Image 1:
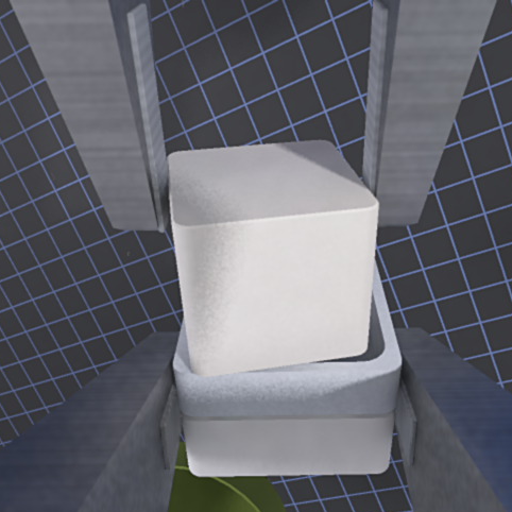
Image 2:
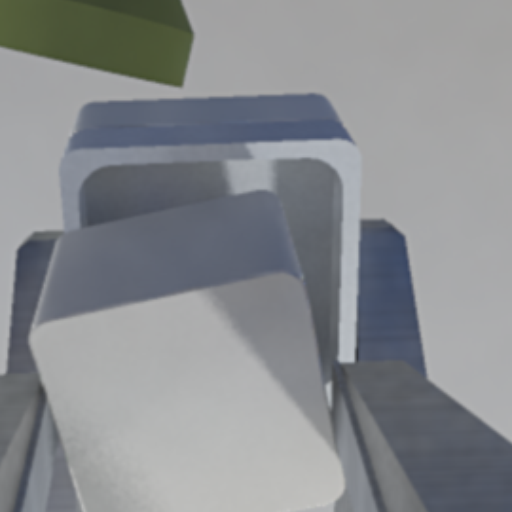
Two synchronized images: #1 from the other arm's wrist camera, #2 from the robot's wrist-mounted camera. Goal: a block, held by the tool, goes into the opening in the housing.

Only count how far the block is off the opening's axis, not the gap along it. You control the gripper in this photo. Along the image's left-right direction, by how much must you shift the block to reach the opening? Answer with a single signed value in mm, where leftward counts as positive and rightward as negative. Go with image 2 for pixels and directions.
-3.1 mm
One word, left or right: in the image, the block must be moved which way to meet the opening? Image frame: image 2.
right
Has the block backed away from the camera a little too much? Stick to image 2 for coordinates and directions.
Yes
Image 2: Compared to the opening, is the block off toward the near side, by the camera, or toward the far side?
Toward the far side, 3.3 mm.
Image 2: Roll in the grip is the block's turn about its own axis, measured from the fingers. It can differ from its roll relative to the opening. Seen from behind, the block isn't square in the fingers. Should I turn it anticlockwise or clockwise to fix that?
clockwise
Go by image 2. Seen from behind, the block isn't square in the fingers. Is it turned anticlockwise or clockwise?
anticlockwise
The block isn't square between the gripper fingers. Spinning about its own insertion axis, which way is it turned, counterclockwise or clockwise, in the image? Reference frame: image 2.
counterclockwise
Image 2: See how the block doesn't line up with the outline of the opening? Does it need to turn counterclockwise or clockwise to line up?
clockwise
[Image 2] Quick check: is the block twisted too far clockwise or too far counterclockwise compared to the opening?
counterclockwise
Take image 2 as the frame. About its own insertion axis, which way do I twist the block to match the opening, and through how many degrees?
Clockwise, through 11 degrees.
